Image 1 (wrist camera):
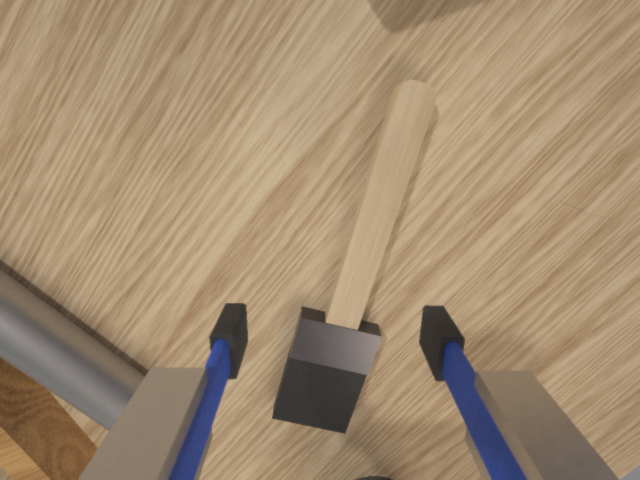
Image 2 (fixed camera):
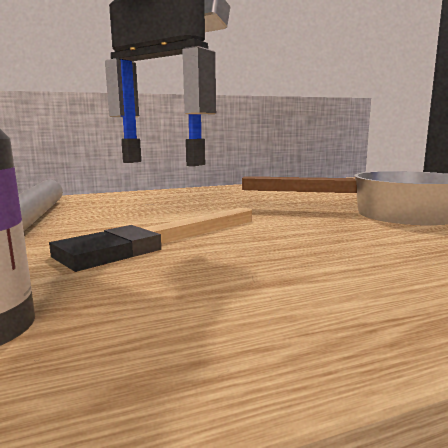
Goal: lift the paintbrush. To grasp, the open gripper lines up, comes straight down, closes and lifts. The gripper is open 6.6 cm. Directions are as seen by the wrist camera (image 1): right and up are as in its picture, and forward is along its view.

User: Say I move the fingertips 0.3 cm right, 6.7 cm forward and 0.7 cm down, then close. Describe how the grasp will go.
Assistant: It's held firmly, and lifts cleanly.

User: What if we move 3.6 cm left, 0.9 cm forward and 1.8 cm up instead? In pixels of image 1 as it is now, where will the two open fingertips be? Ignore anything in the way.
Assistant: (162, 274) and (325, 276)

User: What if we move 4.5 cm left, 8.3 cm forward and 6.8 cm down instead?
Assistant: (198, 406) and (308, 407)

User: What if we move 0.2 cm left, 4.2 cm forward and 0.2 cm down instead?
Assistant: (259, 307) and (393, 308)

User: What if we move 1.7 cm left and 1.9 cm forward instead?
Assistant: (217, 313) and (369, 314)

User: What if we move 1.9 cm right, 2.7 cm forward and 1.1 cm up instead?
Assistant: (301, 285) and (446, 286)

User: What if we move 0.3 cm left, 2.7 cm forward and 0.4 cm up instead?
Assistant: (253, 301) and (398, 303)

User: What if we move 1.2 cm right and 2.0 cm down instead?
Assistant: (278, 374) and (450, 376)

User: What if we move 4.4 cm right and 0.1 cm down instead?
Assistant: (362, 326) and (534, 328)
